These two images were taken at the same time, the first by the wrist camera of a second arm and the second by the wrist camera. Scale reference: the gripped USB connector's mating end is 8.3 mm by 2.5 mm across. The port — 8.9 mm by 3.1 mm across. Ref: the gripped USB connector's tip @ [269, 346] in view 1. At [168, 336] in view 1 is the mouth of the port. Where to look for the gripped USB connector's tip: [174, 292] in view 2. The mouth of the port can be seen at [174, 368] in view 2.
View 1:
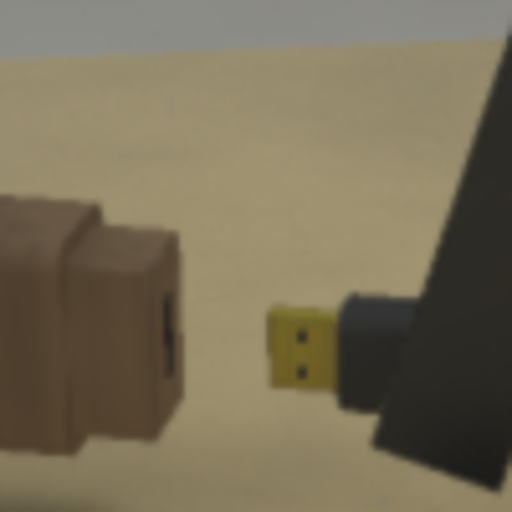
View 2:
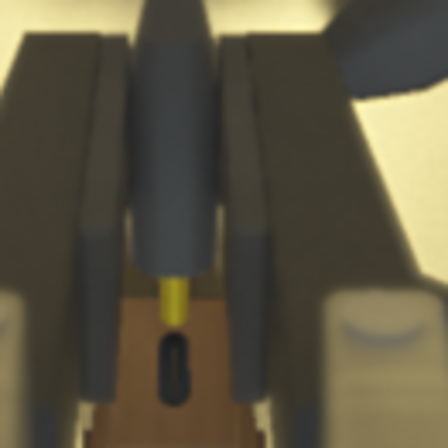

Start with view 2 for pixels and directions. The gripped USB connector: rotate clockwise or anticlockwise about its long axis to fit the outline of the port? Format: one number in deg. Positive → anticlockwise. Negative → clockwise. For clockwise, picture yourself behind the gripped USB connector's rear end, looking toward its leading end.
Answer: 0
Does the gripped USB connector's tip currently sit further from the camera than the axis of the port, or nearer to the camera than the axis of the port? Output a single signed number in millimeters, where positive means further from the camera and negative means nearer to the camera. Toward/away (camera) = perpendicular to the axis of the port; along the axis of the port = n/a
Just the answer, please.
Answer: 0.2
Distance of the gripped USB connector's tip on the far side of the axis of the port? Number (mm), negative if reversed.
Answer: 0.2
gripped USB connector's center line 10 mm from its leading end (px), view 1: [373, 354]
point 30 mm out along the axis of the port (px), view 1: [481, 361]
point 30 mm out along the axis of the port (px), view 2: [174, 119]
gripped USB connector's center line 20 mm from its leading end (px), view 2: [173, 121]
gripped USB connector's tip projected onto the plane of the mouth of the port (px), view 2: [174, 366]
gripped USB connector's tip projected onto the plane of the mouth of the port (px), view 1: [169, 338]
